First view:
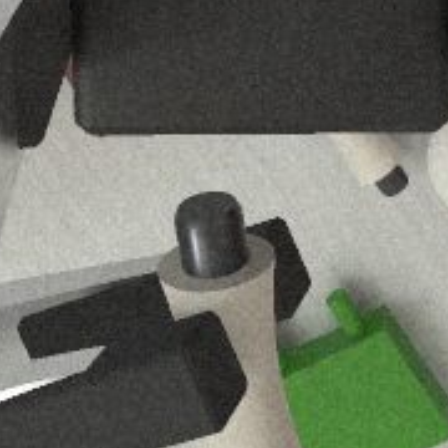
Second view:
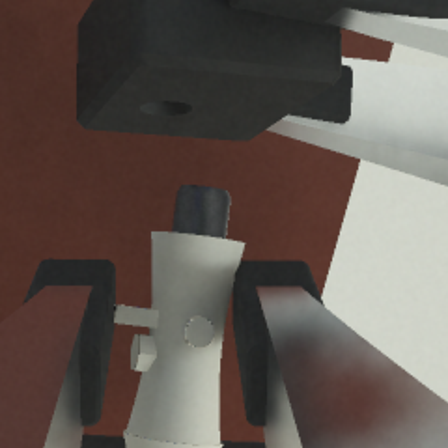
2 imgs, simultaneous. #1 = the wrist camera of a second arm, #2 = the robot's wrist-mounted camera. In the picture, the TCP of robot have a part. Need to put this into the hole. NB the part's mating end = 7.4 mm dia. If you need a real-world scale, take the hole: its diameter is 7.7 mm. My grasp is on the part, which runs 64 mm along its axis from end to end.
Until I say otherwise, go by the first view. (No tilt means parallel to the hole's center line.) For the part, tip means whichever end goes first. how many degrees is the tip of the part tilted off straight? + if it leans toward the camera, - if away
+5°
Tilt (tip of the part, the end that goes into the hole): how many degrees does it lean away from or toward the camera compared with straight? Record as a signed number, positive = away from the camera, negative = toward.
-5°
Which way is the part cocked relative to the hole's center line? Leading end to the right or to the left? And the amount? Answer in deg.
Left, 8°
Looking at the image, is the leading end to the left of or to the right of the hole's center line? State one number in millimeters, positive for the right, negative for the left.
-7.8
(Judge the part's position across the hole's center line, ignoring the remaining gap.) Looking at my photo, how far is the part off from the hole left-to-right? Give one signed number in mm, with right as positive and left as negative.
-7.8 mm
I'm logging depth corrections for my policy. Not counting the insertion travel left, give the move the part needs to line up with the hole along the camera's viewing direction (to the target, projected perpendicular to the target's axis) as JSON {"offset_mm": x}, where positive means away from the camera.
{"offset_mm": 3.0}
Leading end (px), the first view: (206, 205)
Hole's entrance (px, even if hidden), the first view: (278, 80)
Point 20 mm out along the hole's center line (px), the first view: (279, 255)
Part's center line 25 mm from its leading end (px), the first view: (240, 406)
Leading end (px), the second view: (204, 188)
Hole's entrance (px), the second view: (166, 108)
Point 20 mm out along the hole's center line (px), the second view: (166, 248)
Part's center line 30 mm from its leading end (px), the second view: (176, 408)
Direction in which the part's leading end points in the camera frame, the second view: [0.12, -0.99, 0.01]
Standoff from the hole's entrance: 12.8 mm
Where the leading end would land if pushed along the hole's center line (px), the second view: (204, 95)
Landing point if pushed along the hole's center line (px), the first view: (204, 89)
